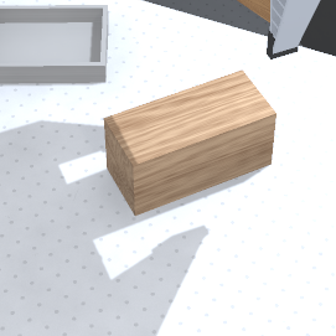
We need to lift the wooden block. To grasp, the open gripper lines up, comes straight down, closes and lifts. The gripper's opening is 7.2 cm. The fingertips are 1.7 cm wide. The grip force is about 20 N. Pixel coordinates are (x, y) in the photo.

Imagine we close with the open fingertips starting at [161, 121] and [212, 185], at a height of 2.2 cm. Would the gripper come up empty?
No
